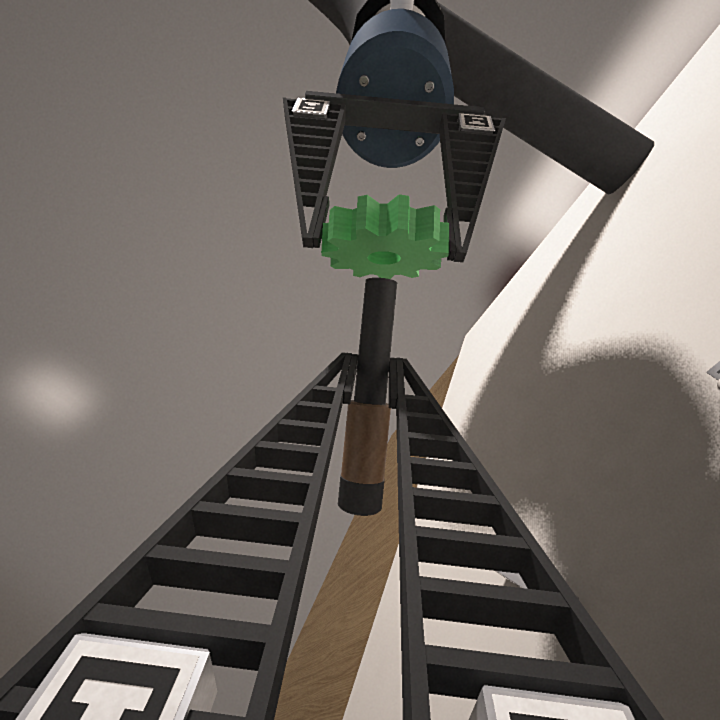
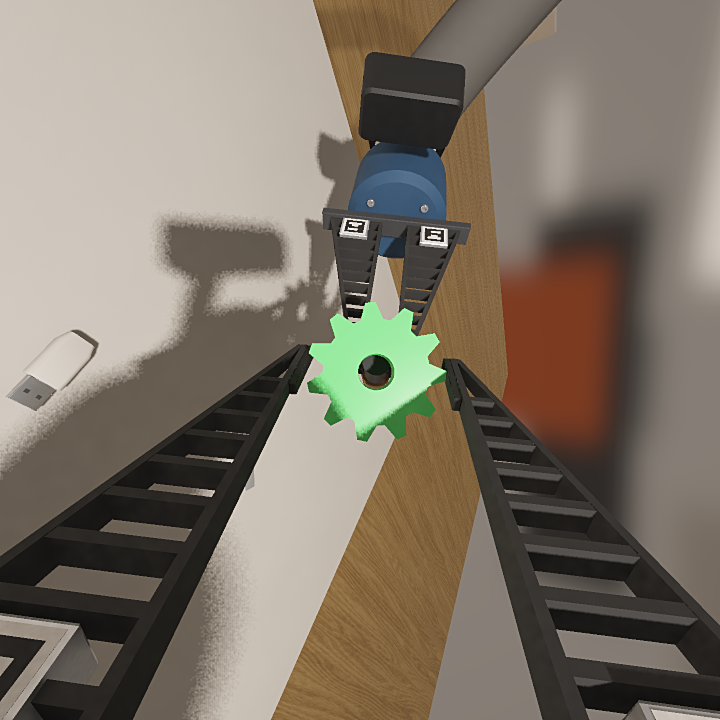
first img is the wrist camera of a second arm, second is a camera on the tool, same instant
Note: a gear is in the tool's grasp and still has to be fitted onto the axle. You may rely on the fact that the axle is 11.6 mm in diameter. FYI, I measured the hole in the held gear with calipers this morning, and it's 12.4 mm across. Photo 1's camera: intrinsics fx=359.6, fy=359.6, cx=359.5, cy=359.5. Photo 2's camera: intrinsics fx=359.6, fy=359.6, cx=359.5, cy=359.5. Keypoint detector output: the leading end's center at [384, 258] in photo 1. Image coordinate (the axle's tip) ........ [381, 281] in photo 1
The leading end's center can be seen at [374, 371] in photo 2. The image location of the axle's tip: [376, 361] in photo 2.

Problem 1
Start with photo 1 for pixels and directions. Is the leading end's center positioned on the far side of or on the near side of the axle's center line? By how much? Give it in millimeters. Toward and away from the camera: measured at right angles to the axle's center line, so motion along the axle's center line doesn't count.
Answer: 5.4 mm to the far side
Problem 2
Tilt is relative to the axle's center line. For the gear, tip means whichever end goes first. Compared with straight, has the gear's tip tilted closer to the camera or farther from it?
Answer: Closer to the camera.
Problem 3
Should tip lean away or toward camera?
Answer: away
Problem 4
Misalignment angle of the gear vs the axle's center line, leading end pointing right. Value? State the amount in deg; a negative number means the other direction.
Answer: +2.9
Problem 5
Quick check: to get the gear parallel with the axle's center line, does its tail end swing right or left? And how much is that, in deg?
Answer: 2.9 deg right
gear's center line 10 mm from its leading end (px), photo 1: [385, 233]
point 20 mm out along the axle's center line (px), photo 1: [386, 226]
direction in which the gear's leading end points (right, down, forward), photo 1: [-0.05, 0.99, -0.12]
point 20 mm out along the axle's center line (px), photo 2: [377, 353]
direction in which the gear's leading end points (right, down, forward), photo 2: [0.00, 0.03, 1.00]
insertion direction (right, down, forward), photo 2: [0.03, 0.14, 0.99]
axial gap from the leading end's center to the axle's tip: 10.2 mm
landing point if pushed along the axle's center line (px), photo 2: [374, 374]
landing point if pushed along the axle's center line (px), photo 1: [381, 285]
